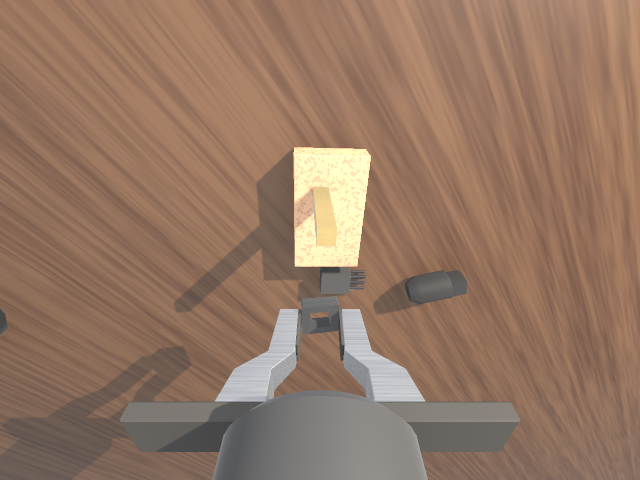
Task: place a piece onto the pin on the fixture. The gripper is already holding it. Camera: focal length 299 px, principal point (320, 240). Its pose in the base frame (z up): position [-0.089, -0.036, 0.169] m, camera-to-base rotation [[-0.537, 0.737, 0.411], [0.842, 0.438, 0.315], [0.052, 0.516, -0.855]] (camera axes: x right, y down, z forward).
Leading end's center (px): (318, 310)
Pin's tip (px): (326, 237)
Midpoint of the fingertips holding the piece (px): (320, 317)
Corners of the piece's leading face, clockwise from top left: (300, 298), (336, 295), (335, 321), (301, 324)
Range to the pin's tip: 12.4 cm
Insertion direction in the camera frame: [-0.05, -0.52, 0.86]
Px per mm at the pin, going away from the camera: 2.1
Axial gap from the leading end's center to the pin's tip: 7.4 mm
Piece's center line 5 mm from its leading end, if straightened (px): (319, 318)
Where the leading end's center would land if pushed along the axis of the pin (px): (318, 299)

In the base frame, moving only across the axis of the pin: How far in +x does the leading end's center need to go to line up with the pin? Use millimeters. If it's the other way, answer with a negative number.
-30.5

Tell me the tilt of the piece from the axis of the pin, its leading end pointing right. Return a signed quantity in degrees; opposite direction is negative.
-5

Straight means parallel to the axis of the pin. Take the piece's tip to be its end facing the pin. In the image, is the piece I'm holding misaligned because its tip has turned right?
No

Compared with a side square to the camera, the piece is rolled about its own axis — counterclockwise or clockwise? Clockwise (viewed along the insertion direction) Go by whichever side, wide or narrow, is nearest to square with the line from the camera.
Clockwise

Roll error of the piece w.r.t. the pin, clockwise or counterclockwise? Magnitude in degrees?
2° counterclockwise

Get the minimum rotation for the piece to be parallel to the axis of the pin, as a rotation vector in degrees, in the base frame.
[4, 2, 0]

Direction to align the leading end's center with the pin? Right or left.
Right

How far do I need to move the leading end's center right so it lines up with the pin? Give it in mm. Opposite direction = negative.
6.4

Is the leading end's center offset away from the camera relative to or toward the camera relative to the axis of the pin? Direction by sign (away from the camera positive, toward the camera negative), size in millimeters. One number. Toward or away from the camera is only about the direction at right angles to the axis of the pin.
33.4

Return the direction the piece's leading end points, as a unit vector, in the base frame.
[0.04, -0.07, -1.00]

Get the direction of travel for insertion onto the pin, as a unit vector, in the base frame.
[0.00, 0.00, -1.00]
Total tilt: 5°
